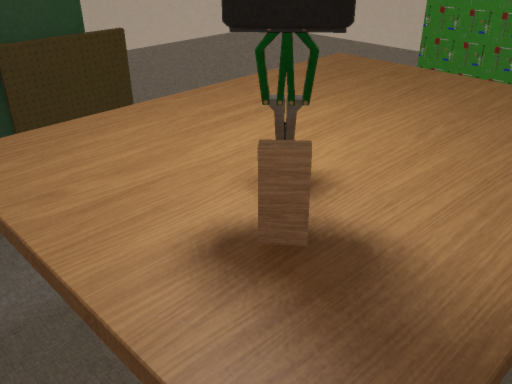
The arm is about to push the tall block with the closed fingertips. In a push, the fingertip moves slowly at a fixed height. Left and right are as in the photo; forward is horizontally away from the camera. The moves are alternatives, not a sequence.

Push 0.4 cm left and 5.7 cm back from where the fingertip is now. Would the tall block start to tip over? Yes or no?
Yes

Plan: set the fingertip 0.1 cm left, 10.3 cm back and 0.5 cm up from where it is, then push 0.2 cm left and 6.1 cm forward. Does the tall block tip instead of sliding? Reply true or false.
true
